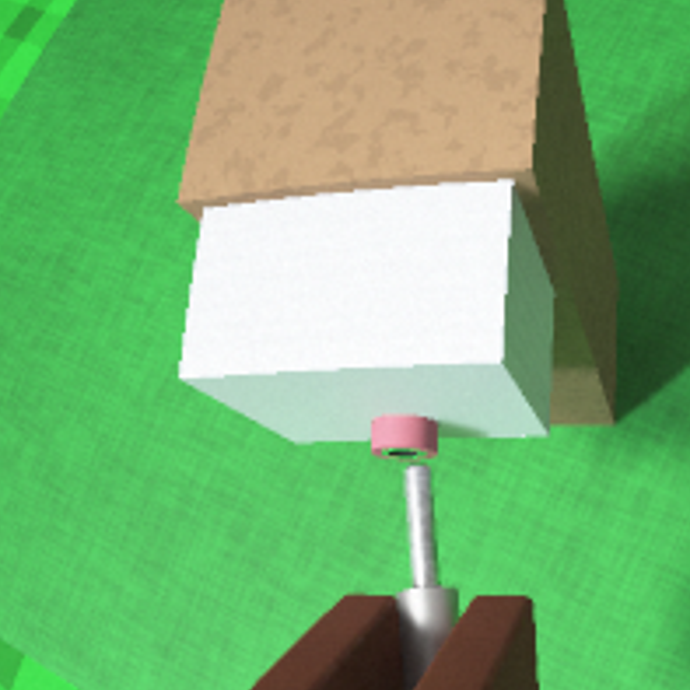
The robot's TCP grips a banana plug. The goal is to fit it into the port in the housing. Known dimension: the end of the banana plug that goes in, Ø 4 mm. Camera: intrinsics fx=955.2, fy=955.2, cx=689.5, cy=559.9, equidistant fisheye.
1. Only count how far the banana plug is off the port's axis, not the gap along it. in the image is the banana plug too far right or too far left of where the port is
too far right
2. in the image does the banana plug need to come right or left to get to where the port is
left
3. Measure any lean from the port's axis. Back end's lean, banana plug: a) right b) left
a
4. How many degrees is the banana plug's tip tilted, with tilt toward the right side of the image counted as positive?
-6°
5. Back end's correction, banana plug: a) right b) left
b
